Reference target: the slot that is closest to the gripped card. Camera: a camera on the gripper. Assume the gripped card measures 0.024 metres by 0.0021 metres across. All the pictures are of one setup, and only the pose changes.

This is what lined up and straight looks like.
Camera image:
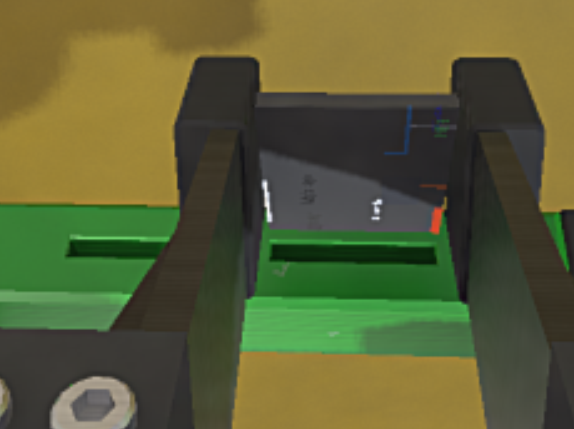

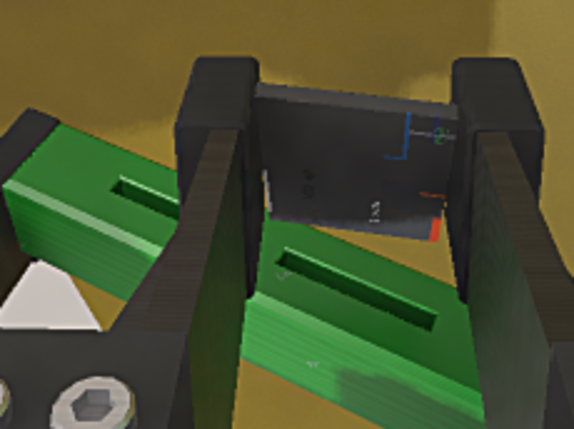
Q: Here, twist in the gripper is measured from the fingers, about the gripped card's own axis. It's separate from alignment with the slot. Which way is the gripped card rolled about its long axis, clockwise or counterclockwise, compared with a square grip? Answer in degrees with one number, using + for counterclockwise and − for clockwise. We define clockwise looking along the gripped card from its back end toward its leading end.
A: -7
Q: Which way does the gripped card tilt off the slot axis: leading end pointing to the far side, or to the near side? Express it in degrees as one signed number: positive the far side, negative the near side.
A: 11
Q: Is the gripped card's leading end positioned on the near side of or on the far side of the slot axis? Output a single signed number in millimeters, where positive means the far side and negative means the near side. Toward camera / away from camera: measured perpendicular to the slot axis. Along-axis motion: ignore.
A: 2.1
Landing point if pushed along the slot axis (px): (350, 275)

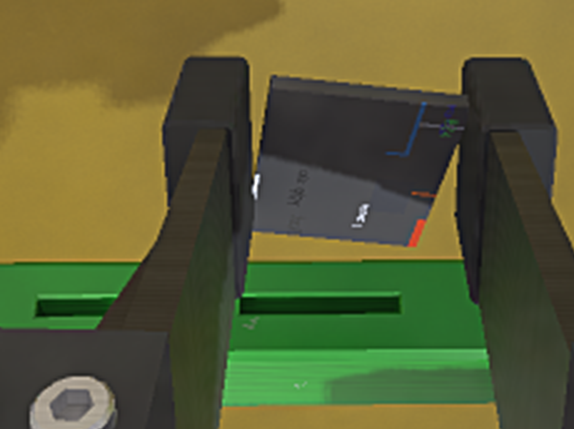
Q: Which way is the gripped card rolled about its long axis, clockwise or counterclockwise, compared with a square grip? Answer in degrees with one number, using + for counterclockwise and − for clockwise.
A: 0
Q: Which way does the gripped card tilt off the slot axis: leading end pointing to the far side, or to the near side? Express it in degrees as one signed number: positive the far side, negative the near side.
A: -3
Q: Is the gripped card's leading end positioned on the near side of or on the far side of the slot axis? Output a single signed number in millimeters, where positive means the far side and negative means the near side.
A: 2.1
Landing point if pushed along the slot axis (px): (324, 291)
